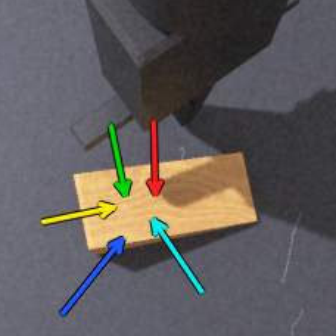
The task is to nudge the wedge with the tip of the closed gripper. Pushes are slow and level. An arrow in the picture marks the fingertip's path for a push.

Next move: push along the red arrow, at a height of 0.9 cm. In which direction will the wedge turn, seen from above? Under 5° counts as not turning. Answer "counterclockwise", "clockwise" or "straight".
clockwise
